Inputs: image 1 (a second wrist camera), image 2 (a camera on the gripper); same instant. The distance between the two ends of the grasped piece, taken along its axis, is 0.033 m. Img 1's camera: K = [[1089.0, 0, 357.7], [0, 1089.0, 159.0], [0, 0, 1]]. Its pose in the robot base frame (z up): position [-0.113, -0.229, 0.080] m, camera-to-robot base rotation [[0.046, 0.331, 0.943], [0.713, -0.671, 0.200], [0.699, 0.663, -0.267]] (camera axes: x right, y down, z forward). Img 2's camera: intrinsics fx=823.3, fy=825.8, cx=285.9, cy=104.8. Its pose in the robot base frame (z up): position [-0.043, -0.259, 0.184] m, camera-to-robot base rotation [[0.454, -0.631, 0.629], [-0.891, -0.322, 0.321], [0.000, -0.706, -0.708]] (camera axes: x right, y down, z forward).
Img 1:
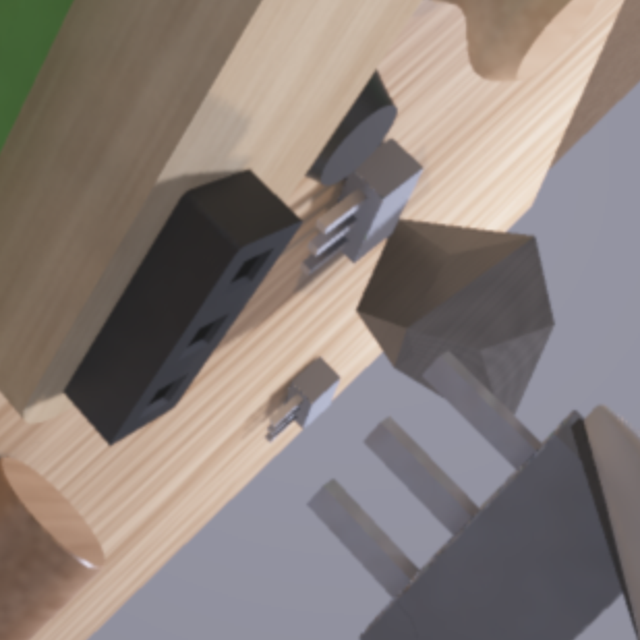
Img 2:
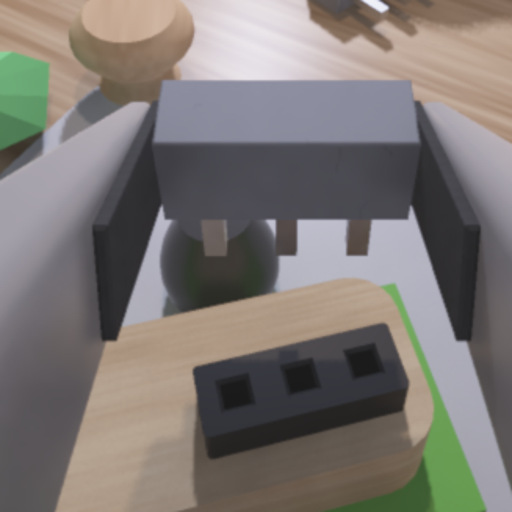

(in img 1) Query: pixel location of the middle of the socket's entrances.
(204, 336)
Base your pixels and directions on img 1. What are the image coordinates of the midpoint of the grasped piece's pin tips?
(376, 428)
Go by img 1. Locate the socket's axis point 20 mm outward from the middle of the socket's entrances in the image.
(314, 454)
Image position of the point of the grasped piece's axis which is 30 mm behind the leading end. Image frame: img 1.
(549, 608)
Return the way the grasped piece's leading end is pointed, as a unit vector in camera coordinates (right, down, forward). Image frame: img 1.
[-0.70, -0.66, 0.27]
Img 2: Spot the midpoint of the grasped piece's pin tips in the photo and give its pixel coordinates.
(286, 247)
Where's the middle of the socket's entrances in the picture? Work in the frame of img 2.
(300, 376)
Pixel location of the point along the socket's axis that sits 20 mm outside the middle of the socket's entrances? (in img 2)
(301, 318)
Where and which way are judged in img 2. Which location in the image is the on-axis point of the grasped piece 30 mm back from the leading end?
(286, 126)
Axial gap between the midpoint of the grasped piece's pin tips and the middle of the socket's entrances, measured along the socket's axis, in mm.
22.1 mm
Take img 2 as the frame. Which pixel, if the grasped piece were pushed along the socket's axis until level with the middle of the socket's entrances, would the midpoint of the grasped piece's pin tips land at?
(286, 315)
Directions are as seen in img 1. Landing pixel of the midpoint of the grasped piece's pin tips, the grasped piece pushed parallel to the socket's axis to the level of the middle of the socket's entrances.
(260, 308)
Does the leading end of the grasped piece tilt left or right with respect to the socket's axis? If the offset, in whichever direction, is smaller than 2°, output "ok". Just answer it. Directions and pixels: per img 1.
ok
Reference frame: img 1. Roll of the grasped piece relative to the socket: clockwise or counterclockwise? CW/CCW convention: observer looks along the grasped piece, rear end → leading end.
clockwise
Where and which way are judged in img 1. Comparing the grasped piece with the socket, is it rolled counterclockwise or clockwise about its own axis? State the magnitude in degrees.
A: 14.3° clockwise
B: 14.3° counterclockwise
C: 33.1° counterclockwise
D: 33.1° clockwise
A
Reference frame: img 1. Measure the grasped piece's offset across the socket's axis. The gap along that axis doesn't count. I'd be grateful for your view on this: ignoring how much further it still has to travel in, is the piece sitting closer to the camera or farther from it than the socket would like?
farther
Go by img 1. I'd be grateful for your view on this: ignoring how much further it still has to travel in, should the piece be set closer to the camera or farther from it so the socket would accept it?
closer
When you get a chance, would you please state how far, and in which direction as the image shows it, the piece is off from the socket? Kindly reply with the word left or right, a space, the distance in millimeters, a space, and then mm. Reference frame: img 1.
right 7.7 mm
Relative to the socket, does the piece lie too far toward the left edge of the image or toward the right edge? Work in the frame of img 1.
It lies too far toward the right edge.
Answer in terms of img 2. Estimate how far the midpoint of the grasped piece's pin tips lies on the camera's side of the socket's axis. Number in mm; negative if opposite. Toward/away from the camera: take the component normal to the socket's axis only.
-12.3
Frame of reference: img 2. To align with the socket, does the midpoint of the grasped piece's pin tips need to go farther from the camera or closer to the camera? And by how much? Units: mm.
closer, 12.3 mm
